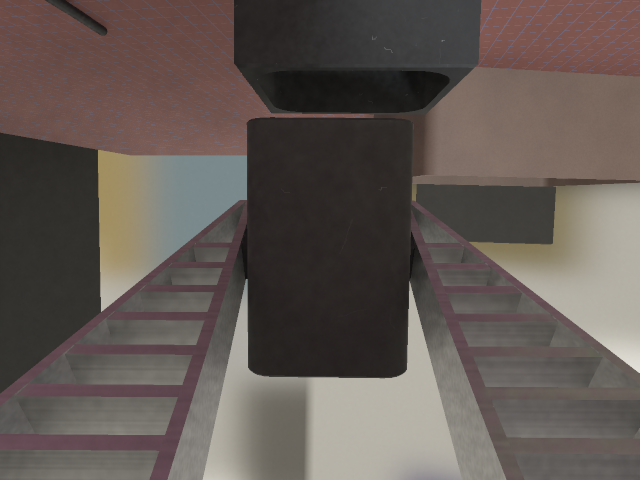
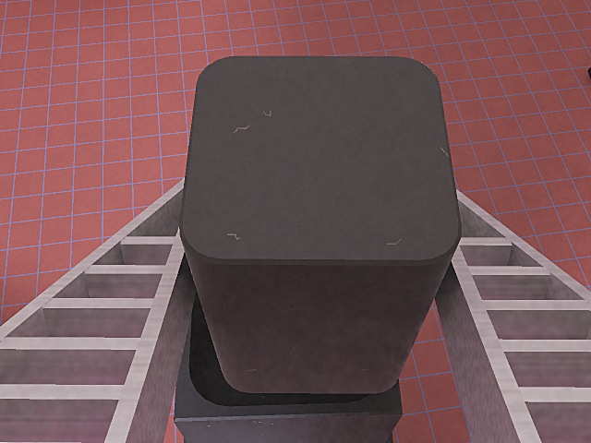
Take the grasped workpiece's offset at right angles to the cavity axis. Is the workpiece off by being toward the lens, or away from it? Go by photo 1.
Toward the lens, 3 mm.
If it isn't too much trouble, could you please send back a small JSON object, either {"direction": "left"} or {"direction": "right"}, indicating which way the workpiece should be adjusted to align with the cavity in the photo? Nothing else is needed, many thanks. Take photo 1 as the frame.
{"direction": "right"}
